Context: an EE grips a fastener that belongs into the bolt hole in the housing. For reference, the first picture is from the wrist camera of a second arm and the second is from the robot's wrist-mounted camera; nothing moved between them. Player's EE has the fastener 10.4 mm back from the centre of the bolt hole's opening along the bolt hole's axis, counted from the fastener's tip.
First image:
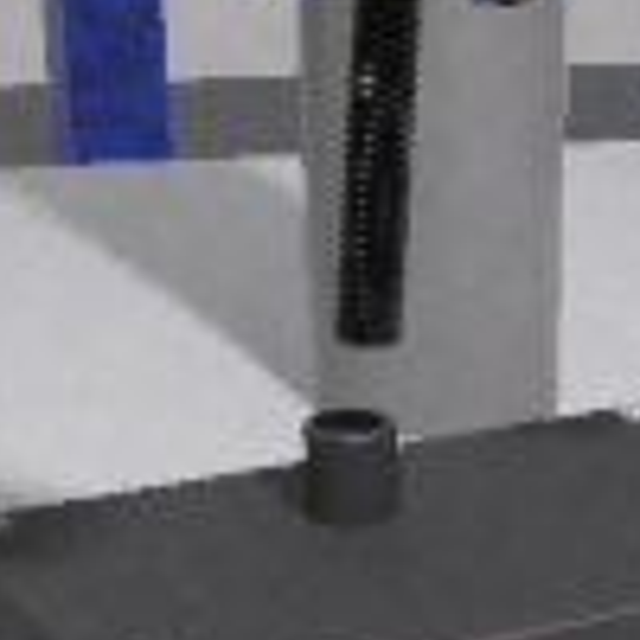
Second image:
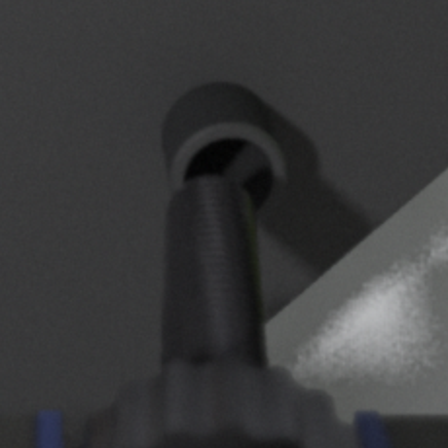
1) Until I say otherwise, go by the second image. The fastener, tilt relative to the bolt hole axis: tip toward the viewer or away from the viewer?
away

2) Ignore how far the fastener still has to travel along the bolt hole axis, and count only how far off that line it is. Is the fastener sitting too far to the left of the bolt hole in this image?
Yes

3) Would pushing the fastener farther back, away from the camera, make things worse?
No

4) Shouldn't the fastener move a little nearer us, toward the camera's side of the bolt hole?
No

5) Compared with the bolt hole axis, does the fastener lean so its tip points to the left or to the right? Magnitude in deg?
right, 4.4°

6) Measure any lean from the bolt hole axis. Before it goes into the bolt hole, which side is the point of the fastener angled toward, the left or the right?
It's angled toward the right.
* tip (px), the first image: x=367, y=339
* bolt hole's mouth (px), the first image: x=349, y=422
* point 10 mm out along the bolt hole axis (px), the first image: x=348, y=338
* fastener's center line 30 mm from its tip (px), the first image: x=382, y=73
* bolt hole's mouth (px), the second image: x=228, y=180
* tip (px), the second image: x=210, y=215
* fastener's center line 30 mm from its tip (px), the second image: x=214, y=386
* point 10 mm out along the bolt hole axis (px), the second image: x=240, y=226
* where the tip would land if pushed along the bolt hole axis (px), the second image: x=199, y=167
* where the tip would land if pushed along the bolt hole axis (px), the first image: x=369, y=427
